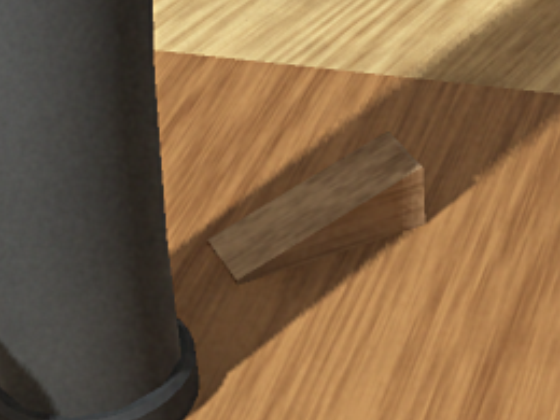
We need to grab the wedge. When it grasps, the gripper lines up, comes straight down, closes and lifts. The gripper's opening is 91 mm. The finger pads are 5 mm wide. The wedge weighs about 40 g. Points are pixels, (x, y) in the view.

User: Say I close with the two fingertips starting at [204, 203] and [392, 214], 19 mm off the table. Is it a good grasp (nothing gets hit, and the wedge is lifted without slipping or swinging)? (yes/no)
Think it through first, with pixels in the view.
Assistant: Way in: clear.
The fingers overlap it by 5 mm from their tips.
They only catch its edge, so the first finger pushes it aside.
Answer: no
